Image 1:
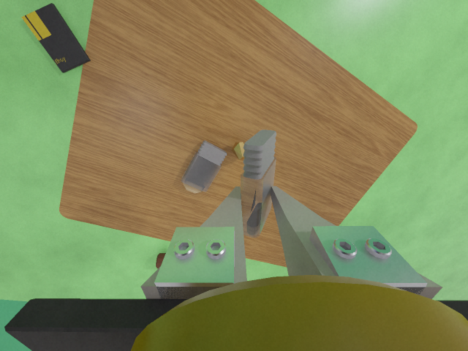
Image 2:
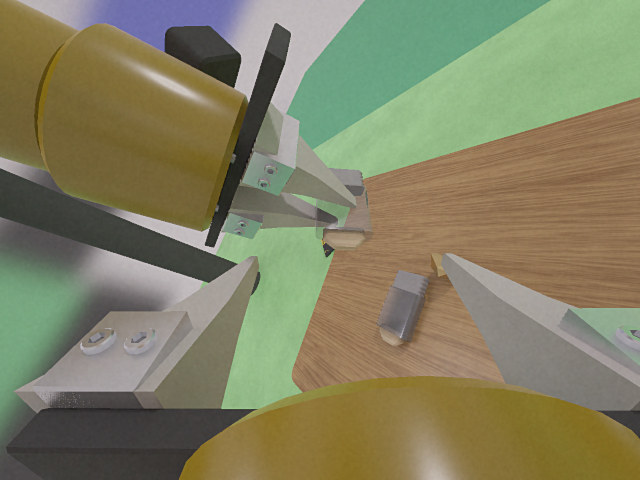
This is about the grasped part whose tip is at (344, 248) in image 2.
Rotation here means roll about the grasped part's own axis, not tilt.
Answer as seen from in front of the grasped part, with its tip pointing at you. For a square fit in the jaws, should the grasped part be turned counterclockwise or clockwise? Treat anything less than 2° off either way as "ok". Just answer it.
clockwise
